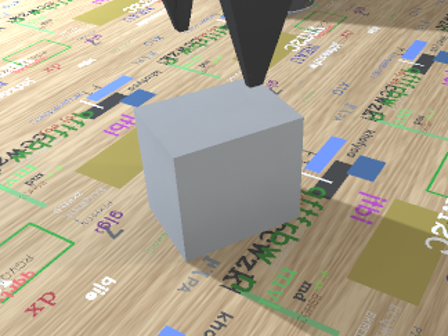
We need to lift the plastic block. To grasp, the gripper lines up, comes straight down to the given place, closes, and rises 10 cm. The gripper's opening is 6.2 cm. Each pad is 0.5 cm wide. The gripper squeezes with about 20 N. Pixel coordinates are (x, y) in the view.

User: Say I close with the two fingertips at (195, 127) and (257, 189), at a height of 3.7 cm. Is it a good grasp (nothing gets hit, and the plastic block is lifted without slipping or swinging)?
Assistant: Yes
